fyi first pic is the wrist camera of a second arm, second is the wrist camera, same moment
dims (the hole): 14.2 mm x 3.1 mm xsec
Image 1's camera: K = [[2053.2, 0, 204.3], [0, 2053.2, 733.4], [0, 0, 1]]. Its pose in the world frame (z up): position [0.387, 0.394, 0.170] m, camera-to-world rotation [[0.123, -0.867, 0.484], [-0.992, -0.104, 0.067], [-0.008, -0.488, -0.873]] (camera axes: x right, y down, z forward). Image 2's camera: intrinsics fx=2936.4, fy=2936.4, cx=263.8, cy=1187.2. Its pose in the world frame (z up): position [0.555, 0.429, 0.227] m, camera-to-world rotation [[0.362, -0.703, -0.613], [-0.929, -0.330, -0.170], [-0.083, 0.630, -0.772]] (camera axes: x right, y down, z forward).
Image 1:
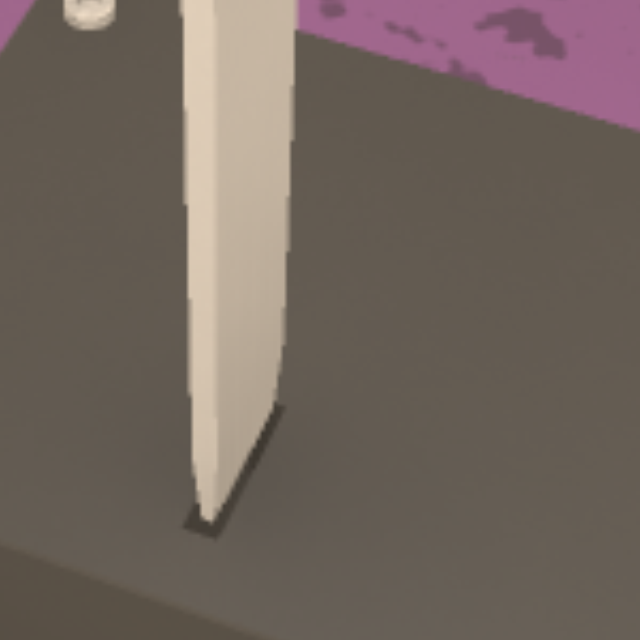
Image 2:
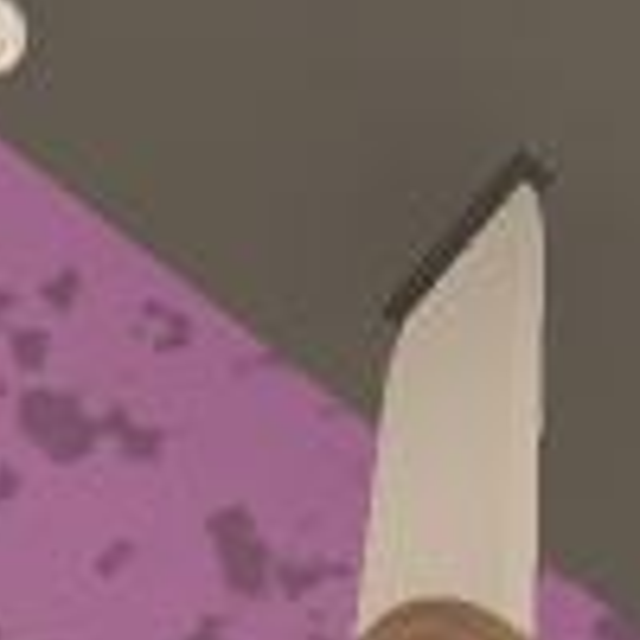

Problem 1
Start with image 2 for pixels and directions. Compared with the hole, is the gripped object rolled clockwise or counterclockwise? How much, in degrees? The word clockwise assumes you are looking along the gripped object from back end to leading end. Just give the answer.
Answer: 0.0°

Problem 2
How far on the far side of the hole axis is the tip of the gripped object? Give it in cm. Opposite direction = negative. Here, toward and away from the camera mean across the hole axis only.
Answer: 0.04
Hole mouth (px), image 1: (234, 466)
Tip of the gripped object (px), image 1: (238, 462)
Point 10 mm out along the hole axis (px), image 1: (235, 386)
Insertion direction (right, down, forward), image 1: [0.01, 0.49, 0.87]
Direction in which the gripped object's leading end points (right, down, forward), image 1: [0.01, 0.49, 0.87]
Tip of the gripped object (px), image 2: (468, 257)
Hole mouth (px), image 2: (466, 245)
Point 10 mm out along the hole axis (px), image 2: (461, 306)
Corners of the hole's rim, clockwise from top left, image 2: (519, 147), (555, 177), (416, 340), (380, 311)
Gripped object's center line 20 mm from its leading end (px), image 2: (458, 385)
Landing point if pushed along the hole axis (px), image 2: (468, 251)
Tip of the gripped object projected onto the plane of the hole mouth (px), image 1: (238, 469)
